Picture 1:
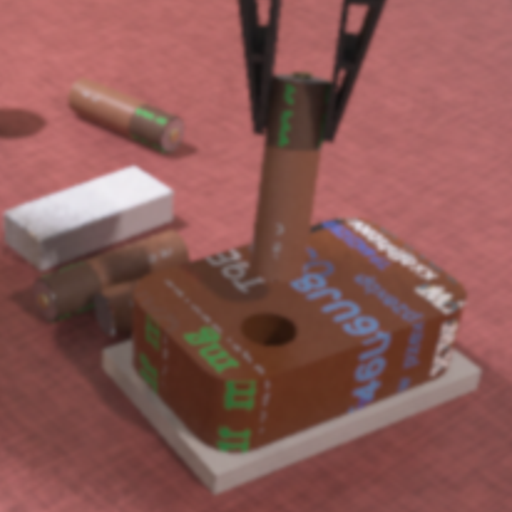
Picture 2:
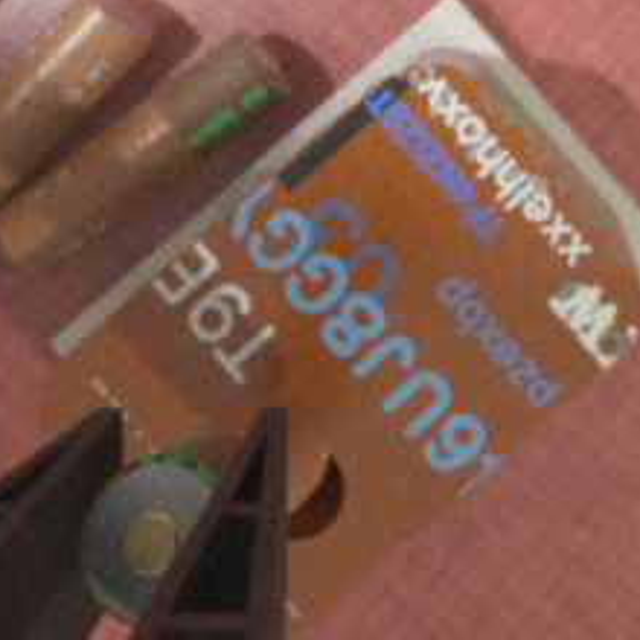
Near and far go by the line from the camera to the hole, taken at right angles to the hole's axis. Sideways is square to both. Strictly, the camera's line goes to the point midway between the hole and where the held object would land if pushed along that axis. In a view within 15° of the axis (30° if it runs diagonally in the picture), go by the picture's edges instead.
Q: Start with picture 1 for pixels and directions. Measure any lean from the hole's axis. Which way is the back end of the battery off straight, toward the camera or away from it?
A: Away from the camera, by 17°.
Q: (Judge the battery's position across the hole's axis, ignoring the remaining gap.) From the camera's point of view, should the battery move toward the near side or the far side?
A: Toward the near side.
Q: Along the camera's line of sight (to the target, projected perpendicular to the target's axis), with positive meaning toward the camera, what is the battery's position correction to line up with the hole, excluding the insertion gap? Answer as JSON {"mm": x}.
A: {"mm": 11}
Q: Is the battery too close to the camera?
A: No.
